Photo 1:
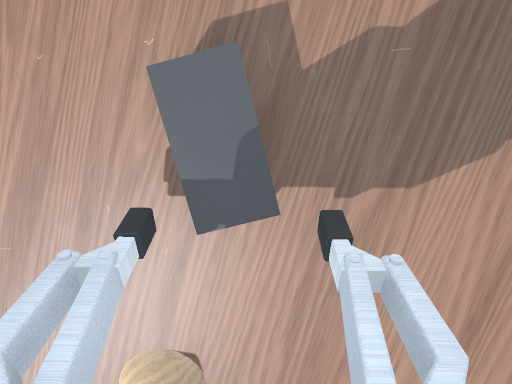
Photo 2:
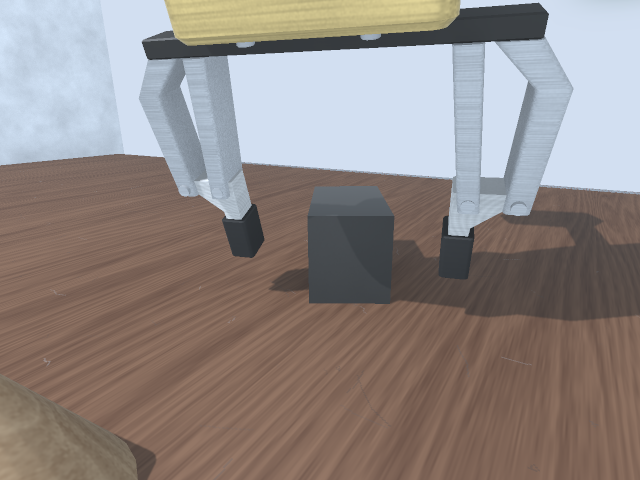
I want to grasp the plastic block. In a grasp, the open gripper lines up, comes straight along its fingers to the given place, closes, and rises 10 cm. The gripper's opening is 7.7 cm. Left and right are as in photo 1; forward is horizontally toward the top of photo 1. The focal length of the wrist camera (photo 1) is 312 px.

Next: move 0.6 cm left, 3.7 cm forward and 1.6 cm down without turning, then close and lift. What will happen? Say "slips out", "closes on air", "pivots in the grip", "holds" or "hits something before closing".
holds

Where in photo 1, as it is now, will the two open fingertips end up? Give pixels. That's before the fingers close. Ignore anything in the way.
(149, 139) and (303, 141)

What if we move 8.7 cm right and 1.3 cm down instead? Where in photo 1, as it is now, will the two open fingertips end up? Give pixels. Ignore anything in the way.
(332, 212) and (483, 214)

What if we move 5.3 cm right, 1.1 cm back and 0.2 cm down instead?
(266, 241) and (425, 243)
